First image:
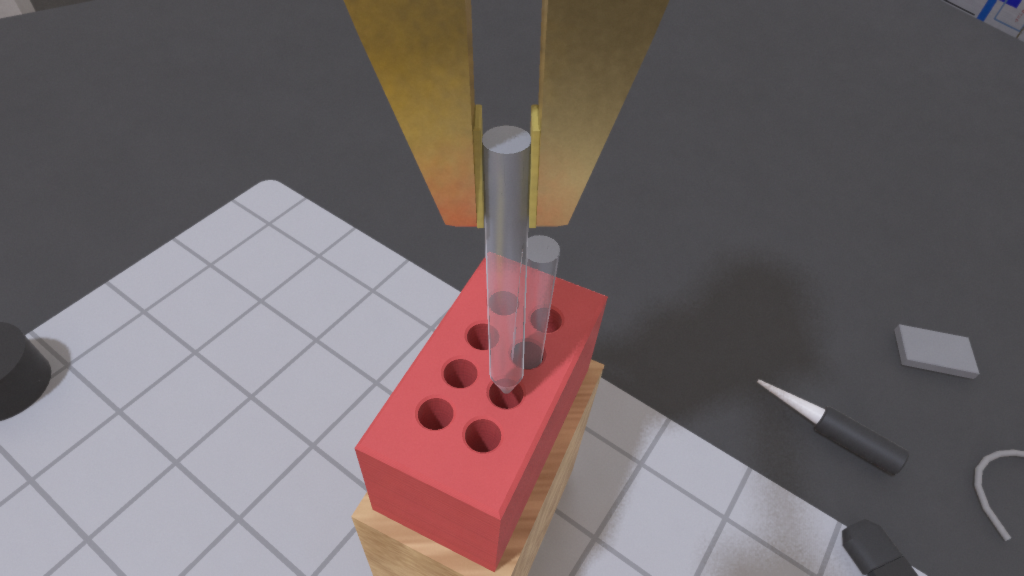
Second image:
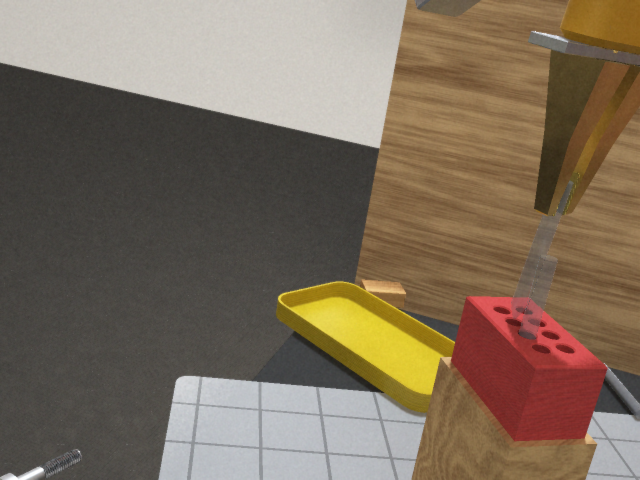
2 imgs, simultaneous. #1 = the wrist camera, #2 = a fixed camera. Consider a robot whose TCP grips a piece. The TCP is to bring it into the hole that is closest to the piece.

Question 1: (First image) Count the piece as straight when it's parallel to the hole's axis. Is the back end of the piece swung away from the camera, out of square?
Yes
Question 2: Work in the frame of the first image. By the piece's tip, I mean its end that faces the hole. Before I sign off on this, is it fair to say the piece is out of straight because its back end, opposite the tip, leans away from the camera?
Yes
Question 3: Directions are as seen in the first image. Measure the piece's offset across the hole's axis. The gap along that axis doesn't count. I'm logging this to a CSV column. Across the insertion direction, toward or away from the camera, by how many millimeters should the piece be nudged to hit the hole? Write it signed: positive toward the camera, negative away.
-0.8
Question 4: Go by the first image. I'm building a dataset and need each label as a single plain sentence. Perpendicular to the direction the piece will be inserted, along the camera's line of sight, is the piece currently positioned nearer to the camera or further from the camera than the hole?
It is positioned nearer to the camera.
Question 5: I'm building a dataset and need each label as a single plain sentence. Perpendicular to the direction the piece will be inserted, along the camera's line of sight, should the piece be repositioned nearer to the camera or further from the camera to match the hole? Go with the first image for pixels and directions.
It should be repositioned further from the camera.
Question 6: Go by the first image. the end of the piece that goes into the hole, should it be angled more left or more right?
left
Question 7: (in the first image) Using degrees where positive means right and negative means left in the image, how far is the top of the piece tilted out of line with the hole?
-3°
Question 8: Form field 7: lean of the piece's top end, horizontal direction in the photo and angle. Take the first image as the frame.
Left, 3°
